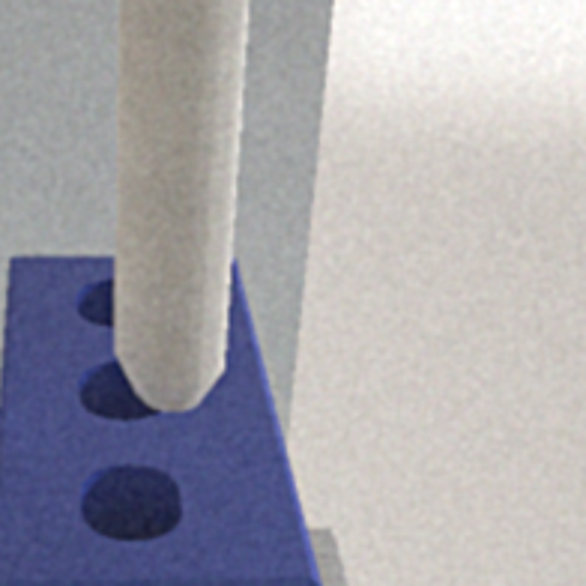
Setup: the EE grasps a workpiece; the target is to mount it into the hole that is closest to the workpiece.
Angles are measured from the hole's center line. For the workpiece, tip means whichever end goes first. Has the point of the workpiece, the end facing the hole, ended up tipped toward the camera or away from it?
Toward the camera
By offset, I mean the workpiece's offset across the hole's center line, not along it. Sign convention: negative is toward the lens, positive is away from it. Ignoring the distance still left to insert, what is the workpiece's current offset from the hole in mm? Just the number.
2.1
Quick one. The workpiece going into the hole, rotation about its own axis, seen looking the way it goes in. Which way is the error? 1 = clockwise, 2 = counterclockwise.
2
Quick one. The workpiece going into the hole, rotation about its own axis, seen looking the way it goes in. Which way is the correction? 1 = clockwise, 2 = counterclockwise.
1
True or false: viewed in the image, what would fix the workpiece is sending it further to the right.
False
